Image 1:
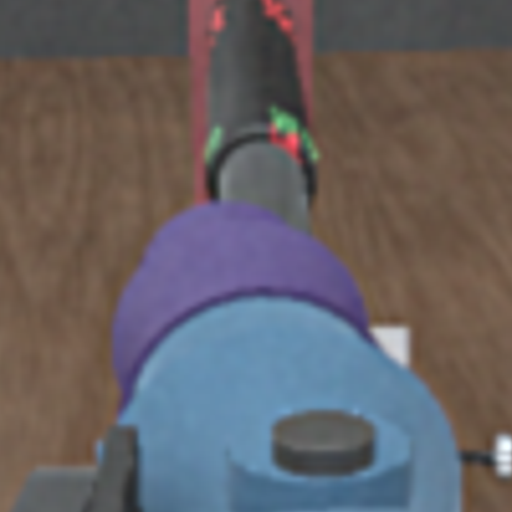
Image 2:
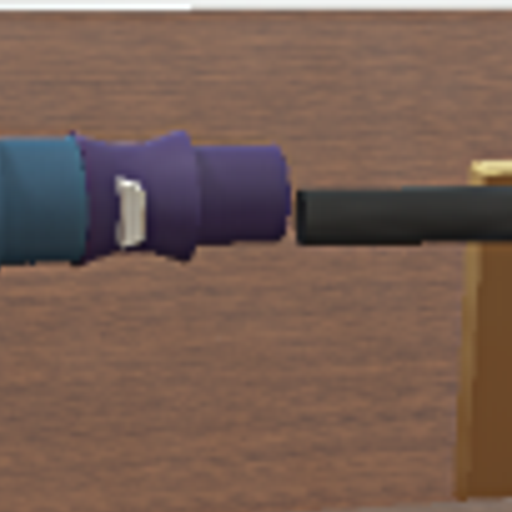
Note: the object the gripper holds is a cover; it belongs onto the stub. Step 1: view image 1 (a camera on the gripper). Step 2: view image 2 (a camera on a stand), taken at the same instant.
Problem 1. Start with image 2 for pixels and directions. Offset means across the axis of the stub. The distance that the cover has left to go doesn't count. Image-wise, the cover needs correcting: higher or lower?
Lower

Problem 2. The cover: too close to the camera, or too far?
Too far

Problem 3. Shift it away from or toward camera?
Toward

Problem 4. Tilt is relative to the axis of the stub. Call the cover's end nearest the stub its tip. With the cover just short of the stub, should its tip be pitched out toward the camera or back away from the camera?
Out toward the camera
